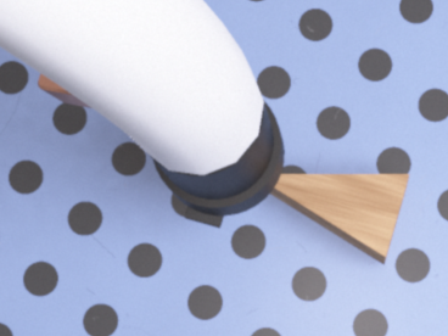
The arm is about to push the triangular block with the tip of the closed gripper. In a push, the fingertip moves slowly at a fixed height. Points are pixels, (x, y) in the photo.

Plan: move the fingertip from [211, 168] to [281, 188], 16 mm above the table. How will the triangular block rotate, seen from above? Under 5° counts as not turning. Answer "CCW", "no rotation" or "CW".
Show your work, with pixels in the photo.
In the photo, it goes mostly right.
The center of mass is at [349, 207].
The push's line passes through the center of mass.
Pushing right, through the center of mass, slides it with almost no turn.
Answer: no rotation
